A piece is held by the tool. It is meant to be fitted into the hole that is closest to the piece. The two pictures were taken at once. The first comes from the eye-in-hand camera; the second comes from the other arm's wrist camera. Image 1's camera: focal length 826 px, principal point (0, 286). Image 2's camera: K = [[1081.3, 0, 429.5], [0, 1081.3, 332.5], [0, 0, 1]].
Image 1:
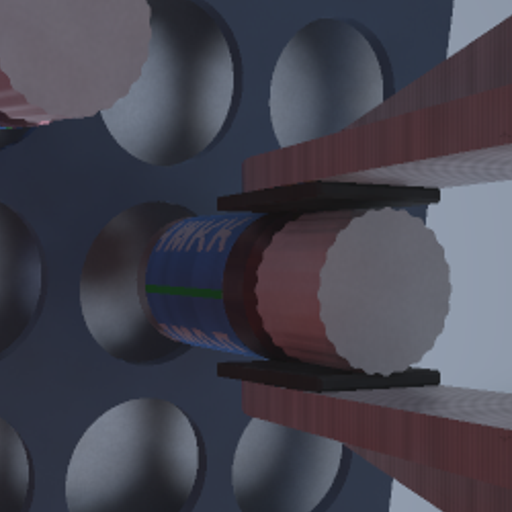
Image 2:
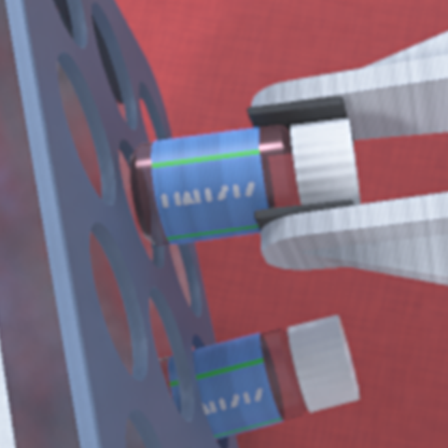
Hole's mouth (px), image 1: (154, 284)
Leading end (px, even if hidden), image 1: (186, 280)
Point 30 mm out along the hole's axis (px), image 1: (268, 315)
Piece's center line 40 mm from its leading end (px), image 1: (353, 289)
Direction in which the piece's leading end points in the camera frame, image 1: [-0.33, -0.04, 0.94]
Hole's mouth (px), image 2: (142, 204)
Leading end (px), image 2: (140, 196)
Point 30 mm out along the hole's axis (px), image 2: (277, 170)
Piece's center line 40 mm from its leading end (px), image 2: (329, 171)
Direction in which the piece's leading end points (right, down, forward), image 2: [-0.99, 0.14, -0.04]
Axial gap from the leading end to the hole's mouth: 1 mm
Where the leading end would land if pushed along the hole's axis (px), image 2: (135, 197)
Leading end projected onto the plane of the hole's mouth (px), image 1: (183, 279)

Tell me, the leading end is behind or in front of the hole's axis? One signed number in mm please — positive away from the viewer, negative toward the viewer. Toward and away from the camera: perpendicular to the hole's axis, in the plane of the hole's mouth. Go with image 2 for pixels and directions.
-6

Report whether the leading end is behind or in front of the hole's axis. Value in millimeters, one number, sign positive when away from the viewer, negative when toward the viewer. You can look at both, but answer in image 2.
-6

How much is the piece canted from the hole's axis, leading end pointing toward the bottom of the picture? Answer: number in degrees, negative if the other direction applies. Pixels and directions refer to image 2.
-7

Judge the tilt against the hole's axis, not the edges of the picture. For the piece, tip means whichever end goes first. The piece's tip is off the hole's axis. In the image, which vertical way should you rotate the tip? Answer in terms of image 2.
Down
